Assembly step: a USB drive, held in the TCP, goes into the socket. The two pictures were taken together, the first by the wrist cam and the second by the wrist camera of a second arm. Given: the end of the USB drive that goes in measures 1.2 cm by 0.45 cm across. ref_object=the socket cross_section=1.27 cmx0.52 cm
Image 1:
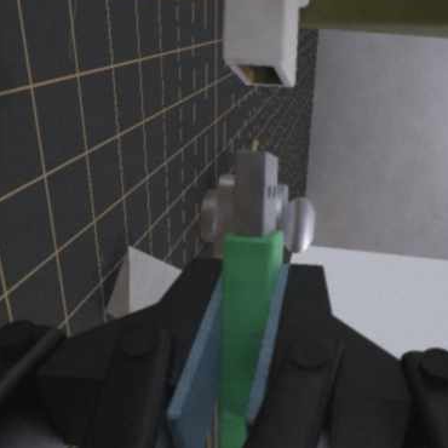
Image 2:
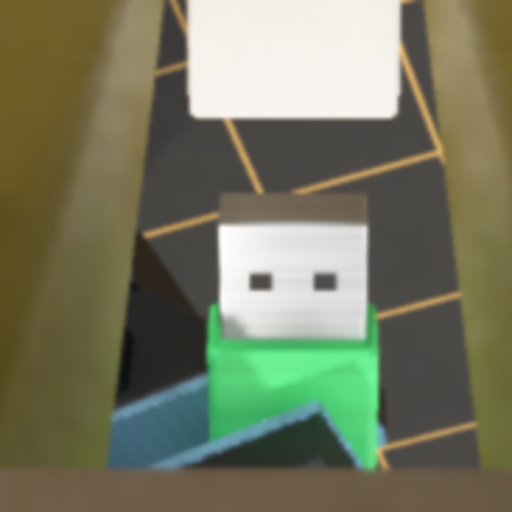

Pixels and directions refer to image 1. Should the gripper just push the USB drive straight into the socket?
Yes. It's lined up and straight, so push it straight in.
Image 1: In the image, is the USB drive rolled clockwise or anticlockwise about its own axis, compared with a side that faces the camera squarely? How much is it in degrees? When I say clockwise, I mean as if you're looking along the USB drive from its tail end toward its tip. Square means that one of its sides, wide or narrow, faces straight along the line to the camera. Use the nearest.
Anticlockwise, 10°
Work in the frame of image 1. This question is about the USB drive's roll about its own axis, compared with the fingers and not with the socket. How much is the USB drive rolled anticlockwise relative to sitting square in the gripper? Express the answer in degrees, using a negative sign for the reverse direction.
0
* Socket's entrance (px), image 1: (261, 75)
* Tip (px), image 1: (258, 153)
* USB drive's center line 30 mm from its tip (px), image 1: (251, 347)
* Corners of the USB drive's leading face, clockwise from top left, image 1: (234, 149), (267, 151), (278, 156), (250, 155)
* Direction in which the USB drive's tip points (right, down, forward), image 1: [0.05, -0.99, -0.10]
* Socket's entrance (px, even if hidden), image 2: (293, 89)
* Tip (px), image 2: (292, 207)
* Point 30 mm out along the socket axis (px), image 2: (293, 383)
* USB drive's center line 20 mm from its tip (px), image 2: (292, 397)
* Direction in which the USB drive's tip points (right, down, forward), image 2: [0.00, -0.89, -0.46]
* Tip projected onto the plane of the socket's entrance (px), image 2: (292, 89)
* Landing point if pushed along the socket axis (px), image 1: (261, 75)
